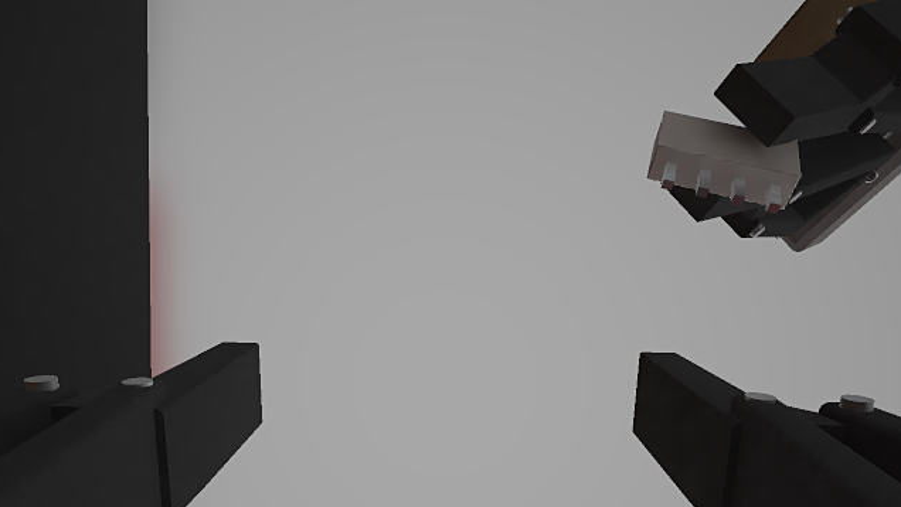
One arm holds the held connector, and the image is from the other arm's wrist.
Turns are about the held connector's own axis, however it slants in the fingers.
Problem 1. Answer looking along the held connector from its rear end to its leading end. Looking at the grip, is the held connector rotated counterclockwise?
No
